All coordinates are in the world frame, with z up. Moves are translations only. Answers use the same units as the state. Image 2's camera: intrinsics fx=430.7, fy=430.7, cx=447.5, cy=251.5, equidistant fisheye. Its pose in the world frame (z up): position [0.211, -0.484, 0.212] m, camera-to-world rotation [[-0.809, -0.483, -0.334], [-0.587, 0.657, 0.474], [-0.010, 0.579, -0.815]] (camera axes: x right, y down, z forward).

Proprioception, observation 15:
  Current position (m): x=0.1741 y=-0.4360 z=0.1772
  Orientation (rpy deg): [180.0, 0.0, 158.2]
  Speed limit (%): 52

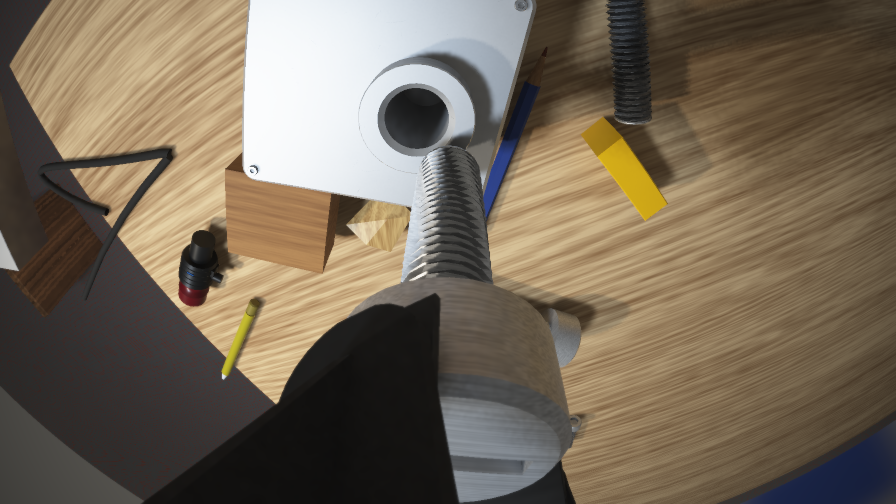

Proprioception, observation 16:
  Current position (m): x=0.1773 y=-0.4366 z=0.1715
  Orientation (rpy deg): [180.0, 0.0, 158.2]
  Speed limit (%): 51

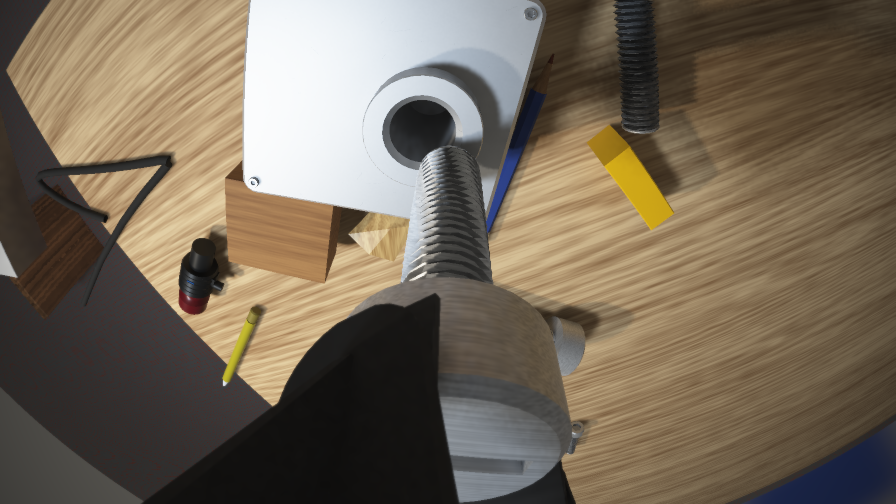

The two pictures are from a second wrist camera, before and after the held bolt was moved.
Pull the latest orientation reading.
[180.0, 0.0, 158.2]
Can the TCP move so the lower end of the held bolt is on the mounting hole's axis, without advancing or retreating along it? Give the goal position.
x=0.1917 y=-0.4425 z=0.1715
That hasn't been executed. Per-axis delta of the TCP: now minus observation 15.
x=0.0032 y=-0.0006 z=-0.0057
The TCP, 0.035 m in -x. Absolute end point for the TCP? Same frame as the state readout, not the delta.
x=0.1423 y=-0.4366 z=0.1715
